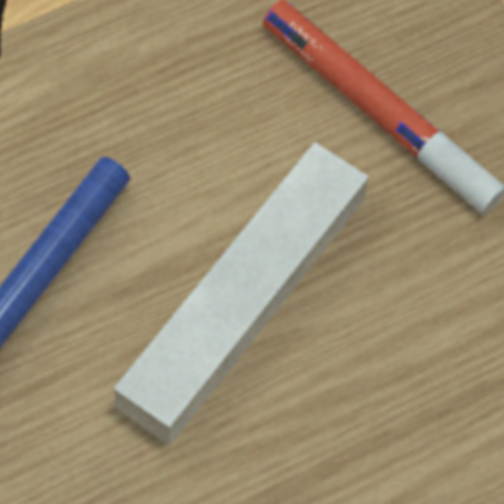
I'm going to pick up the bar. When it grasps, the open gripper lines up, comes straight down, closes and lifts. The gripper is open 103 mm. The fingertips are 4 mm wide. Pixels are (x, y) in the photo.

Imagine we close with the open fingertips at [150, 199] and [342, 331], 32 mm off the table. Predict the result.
The fingers miss it, and close on air.
